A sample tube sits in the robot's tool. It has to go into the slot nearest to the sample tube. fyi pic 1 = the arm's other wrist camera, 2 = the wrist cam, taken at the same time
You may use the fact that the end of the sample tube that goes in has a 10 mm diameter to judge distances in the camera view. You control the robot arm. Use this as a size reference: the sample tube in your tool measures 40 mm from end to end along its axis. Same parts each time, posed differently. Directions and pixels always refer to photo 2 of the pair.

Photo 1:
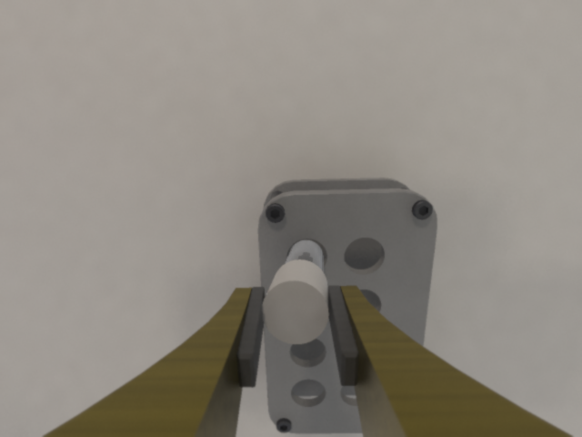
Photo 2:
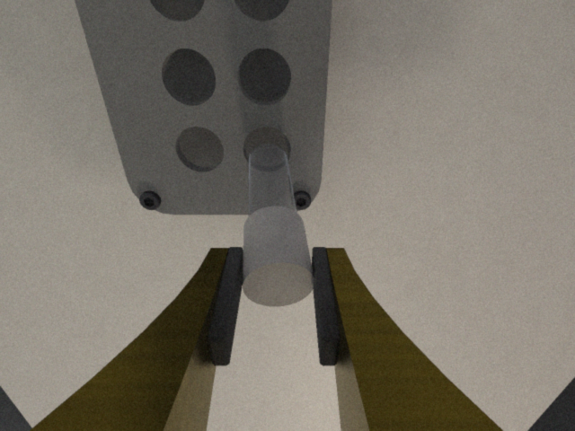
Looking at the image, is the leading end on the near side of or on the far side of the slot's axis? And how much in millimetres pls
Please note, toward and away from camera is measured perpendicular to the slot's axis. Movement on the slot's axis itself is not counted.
Far side, 2 mm
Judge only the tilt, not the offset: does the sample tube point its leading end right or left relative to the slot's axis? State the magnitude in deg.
Left, 7°
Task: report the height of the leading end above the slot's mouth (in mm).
2 mm

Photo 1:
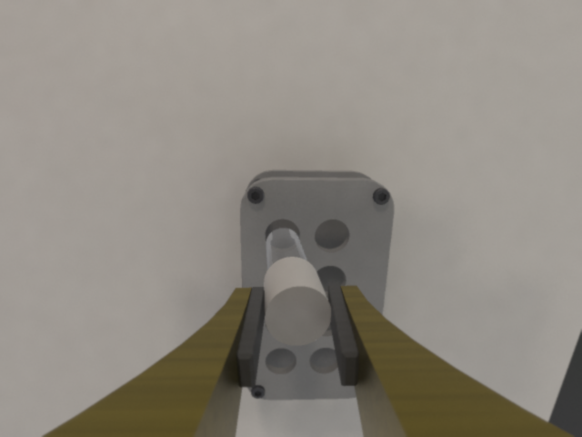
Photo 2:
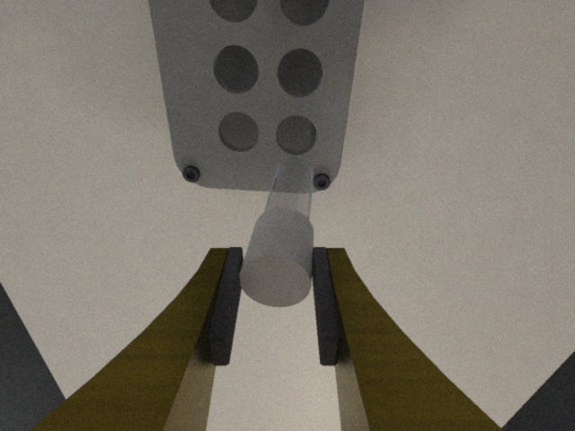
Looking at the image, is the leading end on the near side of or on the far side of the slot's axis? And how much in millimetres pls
Far side, 4 mm
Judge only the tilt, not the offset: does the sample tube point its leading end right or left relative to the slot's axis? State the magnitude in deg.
Right, 3°
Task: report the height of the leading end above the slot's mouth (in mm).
17 mm
